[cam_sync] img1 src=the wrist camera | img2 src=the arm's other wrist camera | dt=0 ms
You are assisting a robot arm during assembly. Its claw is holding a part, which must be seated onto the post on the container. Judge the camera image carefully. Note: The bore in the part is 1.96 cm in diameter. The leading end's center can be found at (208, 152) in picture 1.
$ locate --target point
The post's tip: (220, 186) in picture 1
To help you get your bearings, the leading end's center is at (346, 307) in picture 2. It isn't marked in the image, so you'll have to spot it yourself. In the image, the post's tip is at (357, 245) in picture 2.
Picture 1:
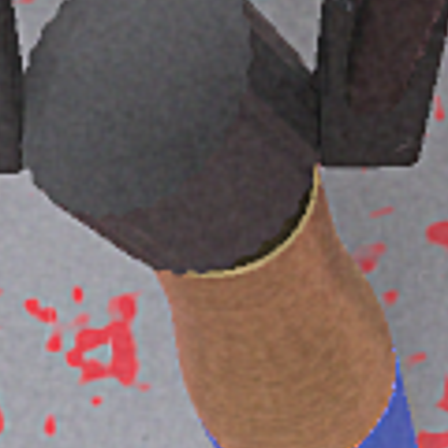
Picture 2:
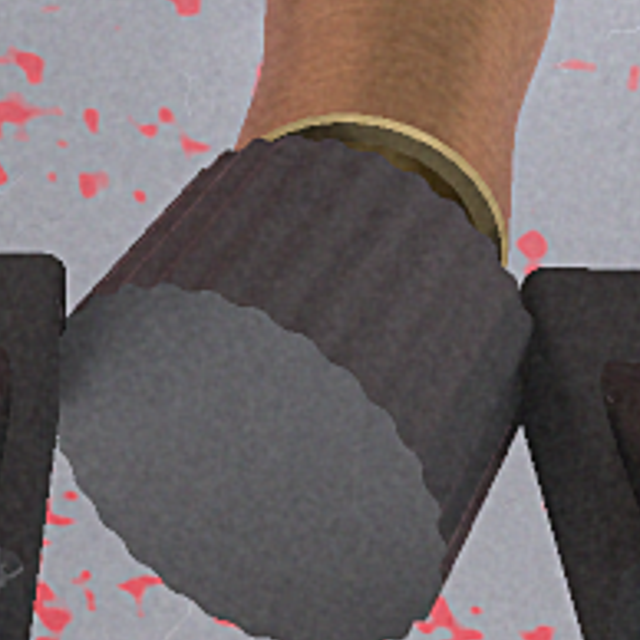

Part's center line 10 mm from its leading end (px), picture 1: (154, 106)
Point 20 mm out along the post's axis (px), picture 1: (175, 68)
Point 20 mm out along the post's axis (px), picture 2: (310, 475)
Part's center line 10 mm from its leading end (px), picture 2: (271, 417)
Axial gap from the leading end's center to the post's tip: 6.2 mm
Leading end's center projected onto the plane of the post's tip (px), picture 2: (358, 245)
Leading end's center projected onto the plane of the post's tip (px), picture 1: (221, 186)

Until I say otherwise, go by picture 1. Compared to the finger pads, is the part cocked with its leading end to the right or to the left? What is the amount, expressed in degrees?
Right, 29°

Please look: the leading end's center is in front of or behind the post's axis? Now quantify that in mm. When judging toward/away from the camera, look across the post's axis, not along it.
0.0 mm

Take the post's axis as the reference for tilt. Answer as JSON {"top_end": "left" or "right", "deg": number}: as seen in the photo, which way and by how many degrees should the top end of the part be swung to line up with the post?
{"top_end": "right", "deg": 17}

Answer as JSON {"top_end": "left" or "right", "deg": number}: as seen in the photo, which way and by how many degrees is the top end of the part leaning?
{"top_end": "left", "deg": 17}

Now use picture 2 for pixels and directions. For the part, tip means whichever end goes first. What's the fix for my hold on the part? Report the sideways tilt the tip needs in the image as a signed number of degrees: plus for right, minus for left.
-17°

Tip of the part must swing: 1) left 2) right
1
